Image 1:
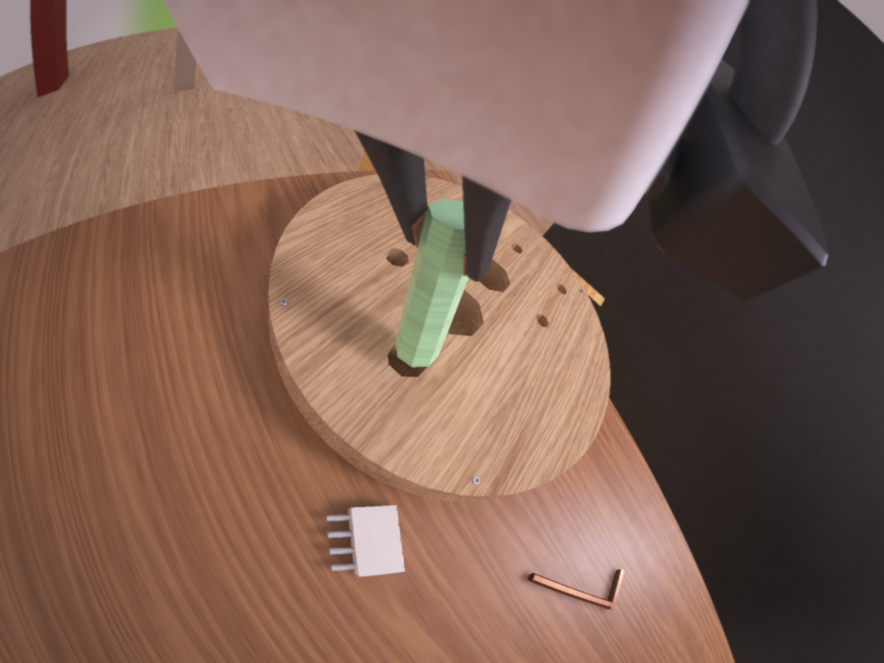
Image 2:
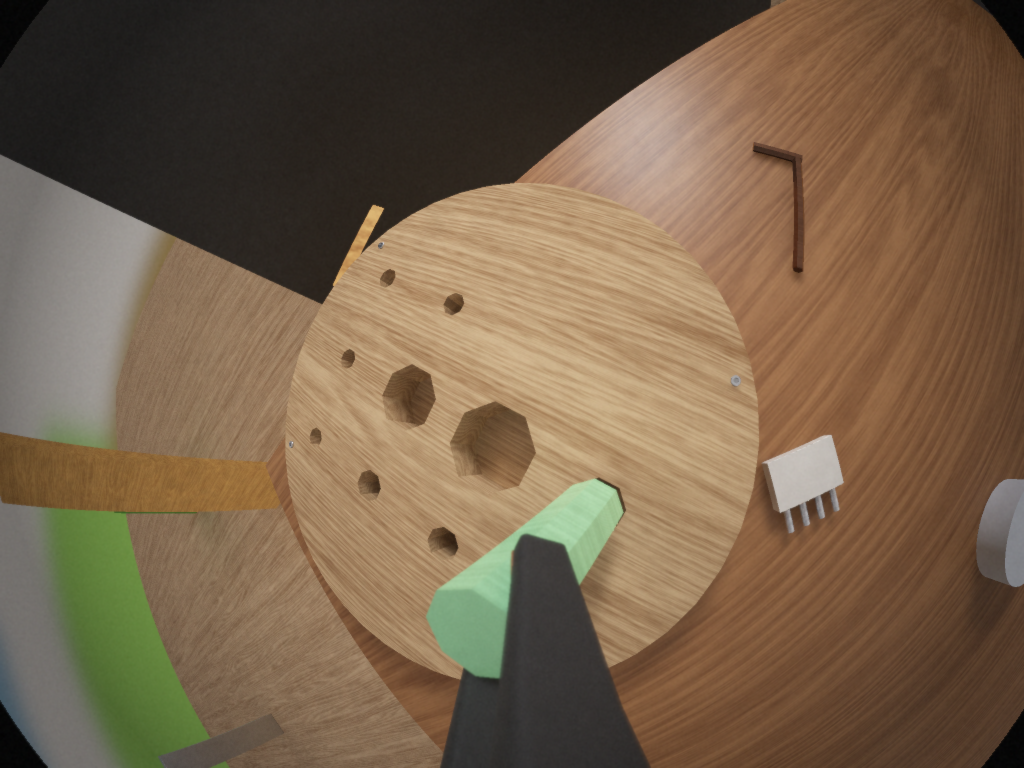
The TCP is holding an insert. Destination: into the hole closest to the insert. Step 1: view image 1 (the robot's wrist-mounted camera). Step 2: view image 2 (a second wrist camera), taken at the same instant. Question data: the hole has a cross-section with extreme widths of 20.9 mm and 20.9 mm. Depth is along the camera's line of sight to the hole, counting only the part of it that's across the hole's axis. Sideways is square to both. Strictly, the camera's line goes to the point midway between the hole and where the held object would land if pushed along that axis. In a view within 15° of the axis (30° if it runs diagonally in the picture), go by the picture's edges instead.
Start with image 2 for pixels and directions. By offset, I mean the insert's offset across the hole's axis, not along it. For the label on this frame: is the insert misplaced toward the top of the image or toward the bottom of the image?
Top
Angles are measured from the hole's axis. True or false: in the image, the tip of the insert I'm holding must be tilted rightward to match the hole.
False
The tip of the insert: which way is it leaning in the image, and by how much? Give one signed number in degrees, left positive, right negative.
-7°
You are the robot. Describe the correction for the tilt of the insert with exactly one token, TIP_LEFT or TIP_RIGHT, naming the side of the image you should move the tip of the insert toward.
TIP_LEFT
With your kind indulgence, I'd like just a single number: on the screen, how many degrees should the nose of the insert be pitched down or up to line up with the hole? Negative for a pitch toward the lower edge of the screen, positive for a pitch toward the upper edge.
-11°
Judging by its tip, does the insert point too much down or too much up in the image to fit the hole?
up
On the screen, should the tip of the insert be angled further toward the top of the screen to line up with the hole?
No
